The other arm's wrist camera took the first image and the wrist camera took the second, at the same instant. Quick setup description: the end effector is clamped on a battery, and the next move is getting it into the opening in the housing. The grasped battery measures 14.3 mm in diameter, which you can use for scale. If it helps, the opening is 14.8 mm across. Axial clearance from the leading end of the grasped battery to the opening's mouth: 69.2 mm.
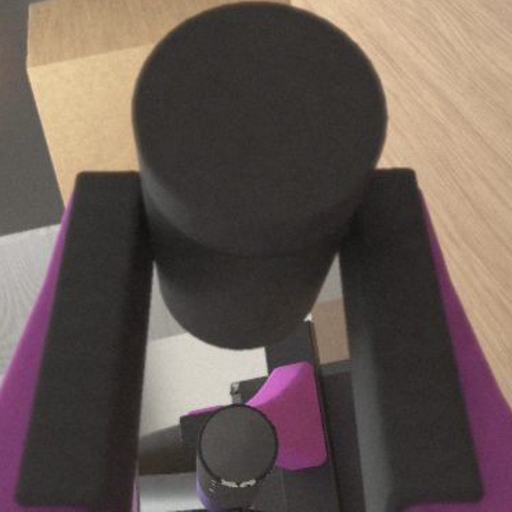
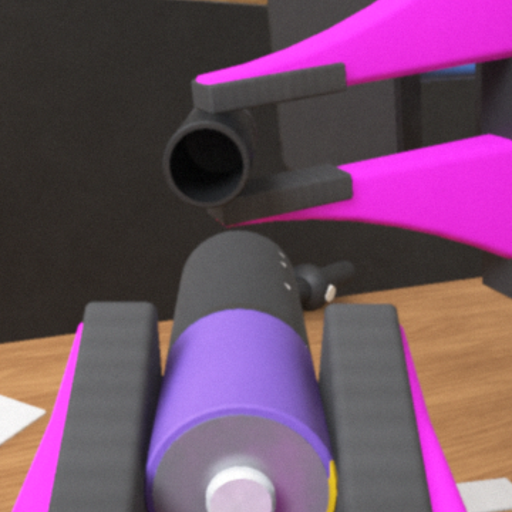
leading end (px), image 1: (238, 444)
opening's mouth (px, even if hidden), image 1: (239, 270)
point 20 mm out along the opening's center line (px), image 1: (233, 316)
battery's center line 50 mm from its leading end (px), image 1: (227, 484)
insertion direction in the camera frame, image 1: [0.04, -0.39, -0.92]
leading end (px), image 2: (238, 285)
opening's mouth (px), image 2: (206, 165)
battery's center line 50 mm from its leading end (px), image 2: (240, 495)
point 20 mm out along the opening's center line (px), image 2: (195, 188)
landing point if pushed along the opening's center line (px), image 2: (258, 172)
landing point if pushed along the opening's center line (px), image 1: (263, 366)
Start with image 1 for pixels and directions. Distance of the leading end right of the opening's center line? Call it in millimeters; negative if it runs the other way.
2
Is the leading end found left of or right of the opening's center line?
right
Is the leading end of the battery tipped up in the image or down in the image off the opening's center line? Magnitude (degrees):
up, 4°
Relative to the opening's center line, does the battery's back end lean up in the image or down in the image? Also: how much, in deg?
down, 4°
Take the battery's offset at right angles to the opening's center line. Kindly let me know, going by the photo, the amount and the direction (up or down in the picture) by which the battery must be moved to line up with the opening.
Up, 10 mm
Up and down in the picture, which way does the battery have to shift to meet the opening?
Up
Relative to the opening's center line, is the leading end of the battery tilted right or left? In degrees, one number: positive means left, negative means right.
-1
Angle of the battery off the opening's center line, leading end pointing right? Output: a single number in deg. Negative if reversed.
1
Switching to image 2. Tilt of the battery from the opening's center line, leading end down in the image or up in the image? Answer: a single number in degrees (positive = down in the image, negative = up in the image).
1
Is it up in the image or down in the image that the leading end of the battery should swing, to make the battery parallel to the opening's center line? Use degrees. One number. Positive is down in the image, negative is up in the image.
-1
